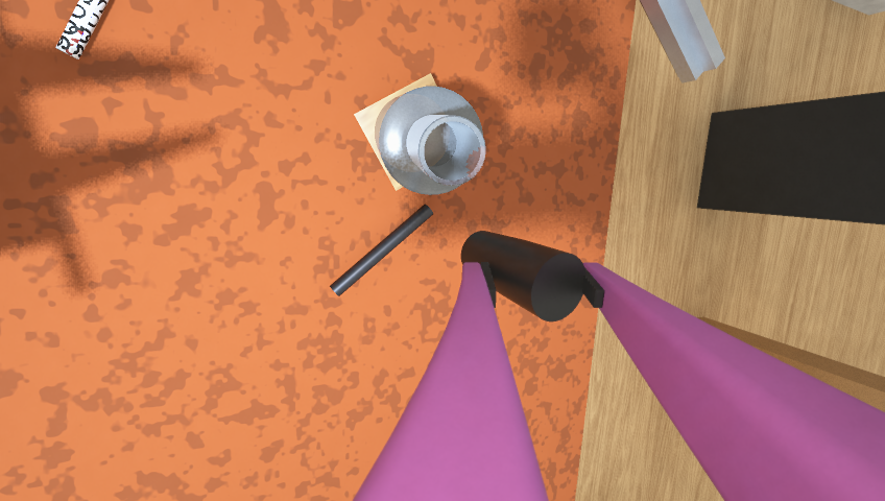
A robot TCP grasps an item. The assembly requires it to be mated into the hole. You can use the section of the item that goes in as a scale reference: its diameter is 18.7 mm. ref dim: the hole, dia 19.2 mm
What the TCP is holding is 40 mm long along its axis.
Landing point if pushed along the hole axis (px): [477, 249]

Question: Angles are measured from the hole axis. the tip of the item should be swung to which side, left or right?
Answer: right

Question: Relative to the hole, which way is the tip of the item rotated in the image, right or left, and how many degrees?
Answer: Left, 18 degrees
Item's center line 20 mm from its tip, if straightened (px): [496, 272]
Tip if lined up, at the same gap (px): [454, 152]
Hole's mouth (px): [452, 151]
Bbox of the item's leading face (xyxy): [460, 230, 498, 274]
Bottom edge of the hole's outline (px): [452, 180]

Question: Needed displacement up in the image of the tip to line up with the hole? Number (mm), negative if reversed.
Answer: 35

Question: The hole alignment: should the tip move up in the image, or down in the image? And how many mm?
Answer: Up, 35 mm

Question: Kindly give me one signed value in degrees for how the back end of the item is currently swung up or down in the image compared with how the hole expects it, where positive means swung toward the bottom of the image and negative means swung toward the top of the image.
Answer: -2°

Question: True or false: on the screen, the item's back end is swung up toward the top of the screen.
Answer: True
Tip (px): [480, 252]
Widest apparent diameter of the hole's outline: 59 px
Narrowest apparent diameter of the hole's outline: 56 px
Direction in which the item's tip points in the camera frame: [-0.47, -0.24, 0.85]
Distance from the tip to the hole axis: 36 mm
